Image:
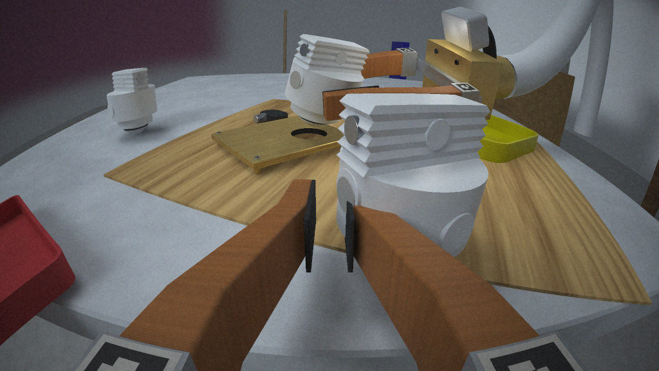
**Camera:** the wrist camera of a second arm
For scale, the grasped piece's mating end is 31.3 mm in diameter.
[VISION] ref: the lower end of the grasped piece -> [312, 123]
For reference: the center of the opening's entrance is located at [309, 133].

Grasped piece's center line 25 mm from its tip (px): [320, 96]
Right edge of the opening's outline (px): [327, 133]
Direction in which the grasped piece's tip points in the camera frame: [-0.29, 0.77, 0.56]
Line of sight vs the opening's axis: 72°
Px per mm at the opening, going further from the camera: 0.4
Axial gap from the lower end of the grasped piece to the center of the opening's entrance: 9.3 mm
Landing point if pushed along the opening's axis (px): [312, 133]

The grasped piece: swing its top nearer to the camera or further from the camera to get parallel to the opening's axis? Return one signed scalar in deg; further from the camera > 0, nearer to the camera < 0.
9

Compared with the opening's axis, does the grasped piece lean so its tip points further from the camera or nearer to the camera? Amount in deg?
9° further

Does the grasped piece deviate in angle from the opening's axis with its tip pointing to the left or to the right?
Left

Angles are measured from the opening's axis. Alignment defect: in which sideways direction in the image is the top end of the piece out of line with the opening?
Right
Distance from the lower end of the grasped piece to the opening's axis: 2.6 mm
